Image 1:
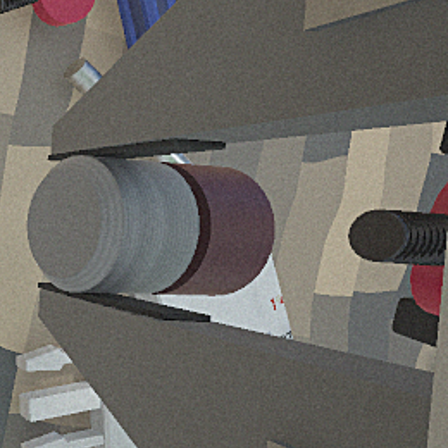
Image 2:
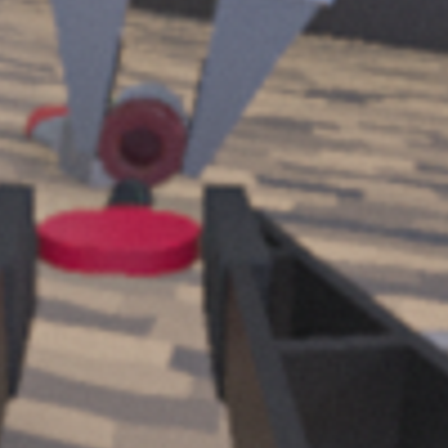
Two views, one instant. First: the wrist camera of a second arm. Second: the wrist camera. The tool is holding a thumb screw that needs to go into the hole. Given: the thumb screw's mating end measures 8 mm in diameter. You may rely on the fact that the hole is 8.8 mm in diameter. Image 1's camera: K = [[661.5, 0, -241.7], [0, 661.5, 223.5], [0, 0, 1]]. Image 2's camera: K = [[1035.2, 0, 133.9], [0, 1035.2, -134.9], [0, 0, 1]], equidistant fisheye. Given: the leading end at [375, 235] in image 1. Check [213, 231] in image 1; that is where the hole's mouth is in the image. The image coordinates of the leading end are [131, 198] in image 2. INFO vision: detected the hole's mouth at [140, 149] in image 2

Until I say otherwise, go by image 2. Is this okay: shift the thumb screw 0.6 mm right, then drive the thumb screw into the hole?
No. That move goes the wrong way. Move the thumb screw 0.6 mm left. Then slide it straight in.

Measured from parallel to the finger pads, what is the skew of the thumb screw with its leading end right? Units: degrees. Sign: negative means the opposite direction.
5
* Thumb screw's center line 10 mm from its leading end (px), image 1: [427, 239]
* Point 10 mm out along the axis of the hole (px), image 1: [272, 234]
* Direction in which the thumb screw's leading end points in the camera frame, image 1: [-0.98, -0.06, -0.20]
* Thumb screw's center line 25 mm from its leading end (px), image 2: [116, 249]
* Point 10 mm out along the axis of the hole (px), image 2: [136, 164]
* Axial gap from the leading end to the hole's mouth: 28.9 mm
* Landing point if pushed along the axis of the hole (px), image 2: [143, 150]
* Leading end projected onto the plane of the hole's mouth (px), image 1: [213, 226]
